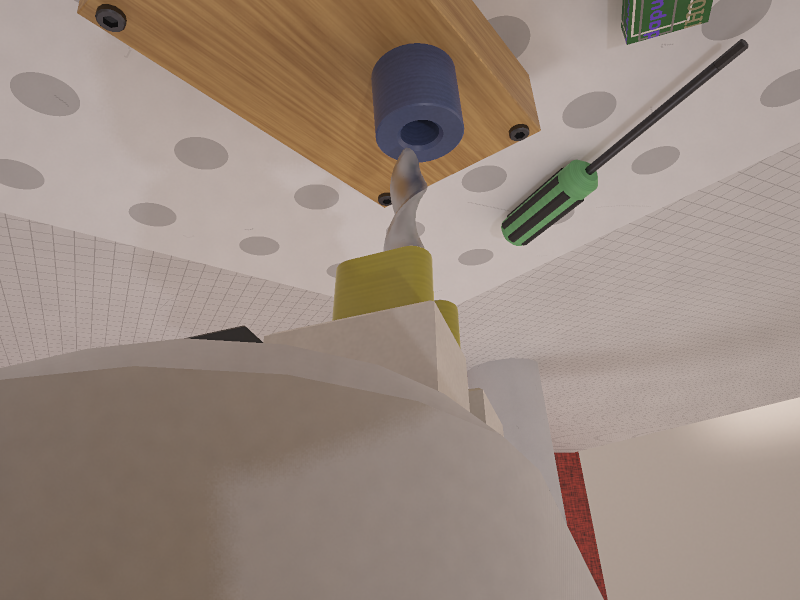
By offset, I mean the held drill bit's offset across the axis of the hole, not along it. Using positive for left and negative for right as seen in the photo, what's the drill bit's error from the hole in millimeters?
+3.3 mm
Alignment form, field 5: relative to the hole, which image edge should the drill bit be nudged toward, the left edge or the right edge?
Right edge
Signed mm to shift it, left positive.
-3.3 mm
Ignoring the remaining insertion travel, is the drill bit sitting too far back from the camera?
Yes.
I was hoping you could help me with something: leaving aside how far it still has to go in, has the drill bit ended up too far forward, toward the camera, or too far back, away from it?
back
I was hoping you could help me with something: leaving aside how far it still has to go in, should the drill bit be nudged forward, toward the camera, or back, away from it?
forward
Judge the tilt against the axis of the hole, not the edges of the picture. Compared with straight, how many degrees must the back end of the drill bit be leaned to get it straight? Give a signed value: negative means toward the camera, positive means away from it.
+18°
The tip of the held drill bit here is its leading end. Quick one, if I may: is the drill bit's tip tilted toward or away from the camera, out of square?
Away
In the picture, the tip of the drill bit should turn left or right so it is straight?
left
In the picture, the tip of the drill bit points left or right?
right
